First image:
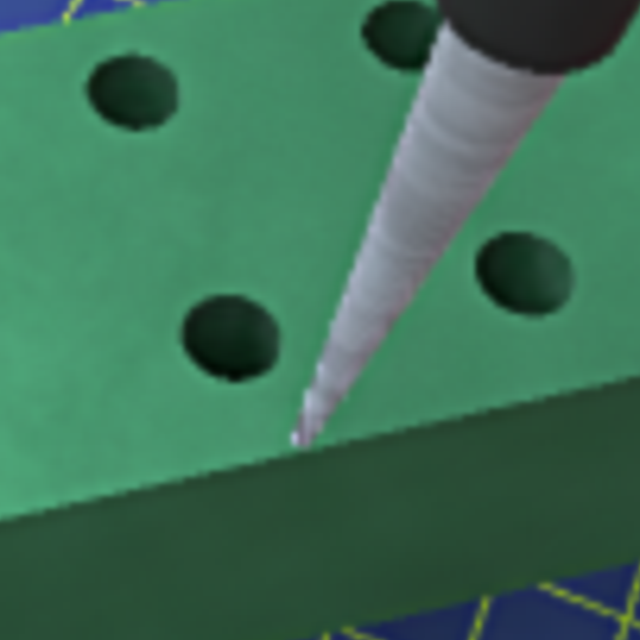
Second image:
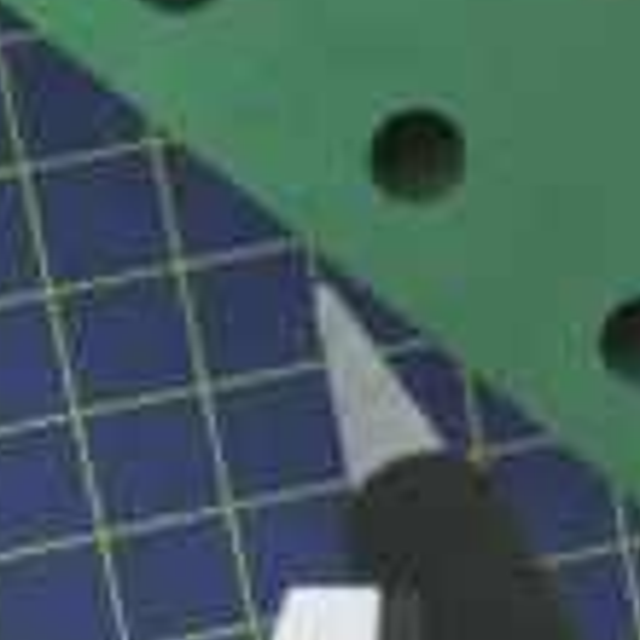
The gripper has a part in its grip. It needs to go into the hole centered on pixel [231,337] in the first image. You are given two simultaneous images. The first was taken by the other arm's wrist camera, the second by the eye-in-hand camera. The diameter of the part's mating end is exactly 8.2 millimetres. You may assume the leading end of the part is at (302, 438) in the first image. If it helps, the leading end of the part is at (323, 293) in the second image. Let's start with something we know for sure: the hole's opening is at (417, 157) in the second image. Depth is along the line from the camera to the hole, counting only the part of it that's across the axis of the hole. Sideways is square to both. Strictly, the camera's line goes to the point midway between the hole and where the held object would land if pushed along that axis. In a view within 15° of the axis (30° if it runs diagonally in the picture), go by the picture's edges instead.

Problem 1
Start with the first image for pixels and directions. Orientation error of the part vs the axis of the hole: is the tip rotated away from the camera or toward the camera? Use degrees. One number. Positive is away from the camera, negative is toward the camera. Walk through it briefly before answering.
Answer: Tip at (302, 438)
30 mm back along its center line: (414, 222)
If it were straight, that would be at (399, 244)
The difference has a component of 26.6 px away from the camera
At about 12.11 px/mm, that's 26.6 / 12.11 = 2.2 mm
Its back end leans asin(2.2 / 30) = 4° that way, so its tip points toward the camera
Answer: -4

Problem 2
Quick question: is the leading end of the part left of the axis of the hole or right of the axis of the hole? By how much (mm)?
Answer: 8.6 mm right

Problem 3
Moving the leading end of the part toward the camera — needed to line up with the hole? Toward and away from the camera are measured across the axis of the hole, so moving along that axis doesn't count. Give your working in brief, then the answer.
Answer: The first image: tip at (302, 438), hole at (231, 337)
The second image: tip at (323, 293), hole at (417, 157)
Let g be the gap along the axis, d the offset away from the first image's camera, and s the offset to the right in the first image
s ≈ 8.6 mm
In the first image it looks -5.8 mm out along the axis: 0.52 g + 0.85 d - 0.04 s = -5.8
In the second image it looks -11.7 mm across the axis (right is positive): 0.98 d - 0.18 s = -11.7
Solving: g = 6.4 mm, d = -10.4 mm
Answer: no
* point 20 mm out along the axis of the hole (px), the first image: (279, 213)
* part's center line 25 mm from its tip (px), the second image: (365, 391)
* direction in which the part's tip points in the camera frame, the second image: [-0.18, -0.13, 0.97]
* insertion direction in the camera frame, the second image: [-0.11, -0.13, 0.99]
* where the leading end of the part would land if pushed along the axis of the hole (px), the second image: (319, 272)
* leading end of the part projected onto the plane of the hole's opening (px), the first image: (285, 471)

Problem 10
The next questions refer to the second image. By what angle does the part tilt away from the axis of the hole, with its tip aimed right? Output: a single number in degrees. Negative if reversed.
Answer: -4

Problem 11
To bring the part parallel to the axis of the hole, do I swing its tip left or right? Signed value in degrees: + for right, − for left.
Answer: 4
